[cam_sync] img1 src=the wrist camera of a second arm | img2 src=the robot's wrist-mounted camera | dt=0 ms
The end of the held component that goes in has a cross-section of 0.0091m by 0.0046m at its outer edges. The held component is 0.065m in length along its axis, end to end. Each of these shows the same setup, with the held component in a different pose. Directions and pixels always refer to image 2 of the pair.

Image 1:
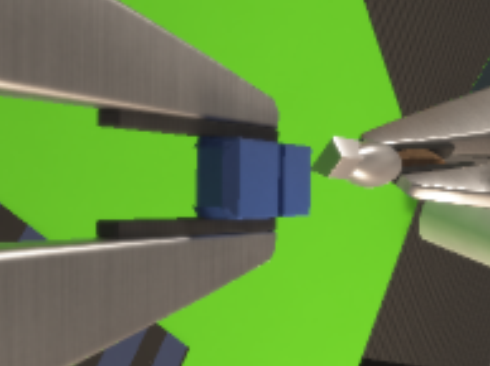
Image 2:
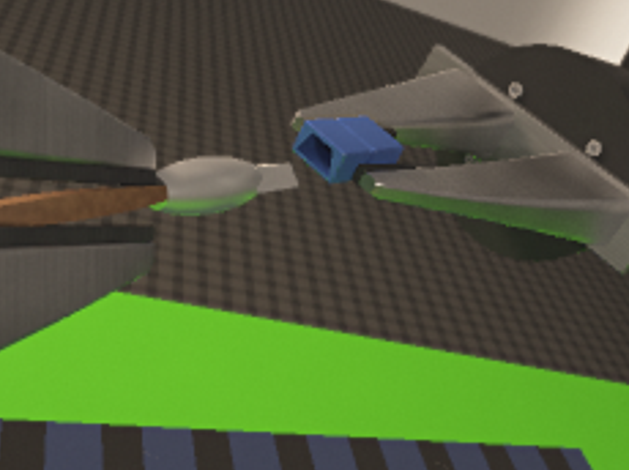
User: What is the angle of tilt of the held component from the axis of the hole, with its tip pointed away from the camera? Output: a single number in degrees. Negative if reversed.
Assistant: 0
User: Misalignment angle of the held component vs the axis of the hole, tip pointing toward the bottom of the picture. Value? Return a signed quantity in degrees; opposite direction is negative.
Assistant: 0
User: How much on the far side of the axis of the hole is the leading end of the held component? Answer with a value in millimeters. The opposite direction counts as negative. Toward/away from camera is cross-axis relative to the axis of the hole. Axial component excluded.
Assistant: -2.6
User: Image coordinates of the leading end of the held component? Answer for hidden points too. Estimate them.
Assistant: (281, 175)
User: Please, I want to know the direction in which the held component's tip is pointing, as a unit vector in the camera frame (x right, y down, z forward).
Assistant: [0.55, -0.17, 0.82]

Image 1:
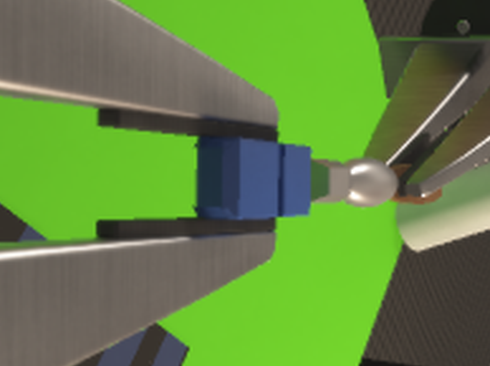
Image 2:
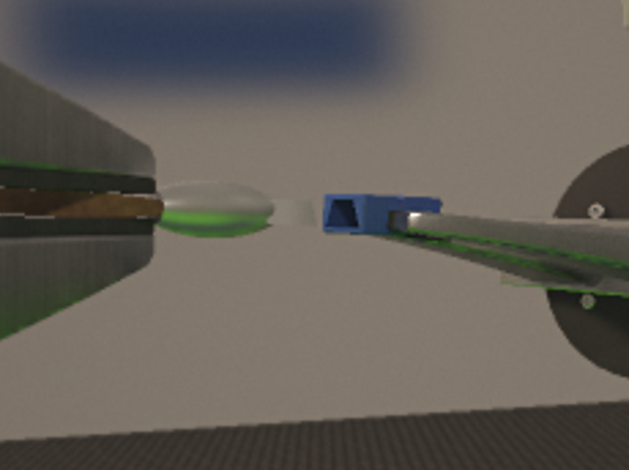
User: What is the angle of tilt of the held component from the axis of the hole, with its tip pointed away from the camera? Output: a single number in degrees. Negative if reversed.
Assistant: 0
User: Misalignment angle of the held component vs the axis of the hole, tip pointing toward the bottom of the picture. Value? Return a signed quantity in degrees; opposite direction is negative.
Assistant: 1
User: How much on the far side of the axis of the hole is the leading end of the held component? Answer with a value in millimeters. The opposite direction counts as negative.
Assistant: -0.1
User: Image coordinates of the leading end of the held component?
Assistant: (302, 213)
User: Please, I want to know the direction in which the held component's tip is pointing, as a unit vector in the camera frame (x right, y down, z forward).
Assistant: [0.70, 0.00, 0.71]

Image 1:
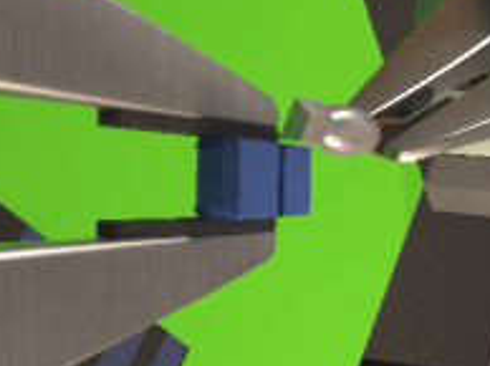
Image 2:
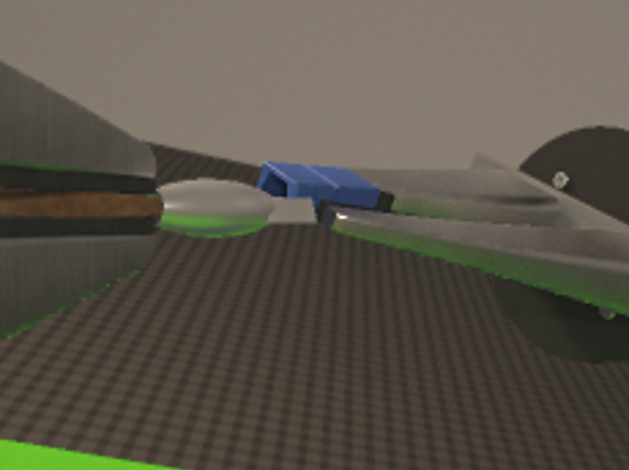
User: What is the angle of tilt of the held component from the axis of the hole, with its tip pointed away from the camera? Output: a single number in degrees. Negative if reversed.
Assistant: 0
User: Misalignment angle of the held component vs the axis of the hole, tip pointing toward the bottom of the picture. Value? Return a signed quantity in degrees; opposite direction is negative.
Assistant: 0
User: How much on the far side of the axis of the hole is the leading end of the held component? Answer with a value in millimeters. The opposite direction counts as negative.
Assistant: -10.1
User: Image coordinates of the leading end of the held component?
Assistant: (303, 210)
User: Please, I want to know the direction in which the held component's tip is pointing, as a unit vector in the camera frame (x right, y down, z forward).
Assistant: [0.70, -0.01, 0.71]

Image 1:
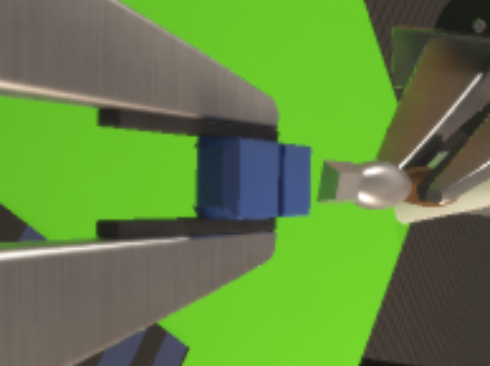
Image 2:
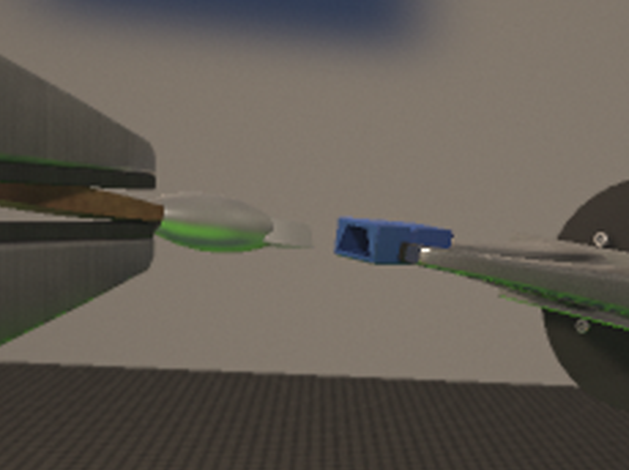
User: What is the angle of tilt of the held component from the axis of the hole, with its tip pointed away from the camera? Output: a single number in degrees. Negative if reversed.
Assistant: 0
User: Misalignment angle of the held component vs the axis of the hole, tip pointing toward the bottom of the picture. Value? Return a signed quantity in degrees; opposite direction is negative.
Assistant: 4
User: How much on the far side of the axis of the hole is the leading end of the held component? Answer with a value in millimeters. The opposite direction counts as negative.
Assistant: 0.4
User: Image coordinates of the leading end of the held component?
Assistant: (300, 237)
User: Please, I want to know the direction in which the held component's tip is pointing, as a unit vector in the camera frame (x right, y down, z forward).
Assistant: [0.69, 0.11, 0.72]
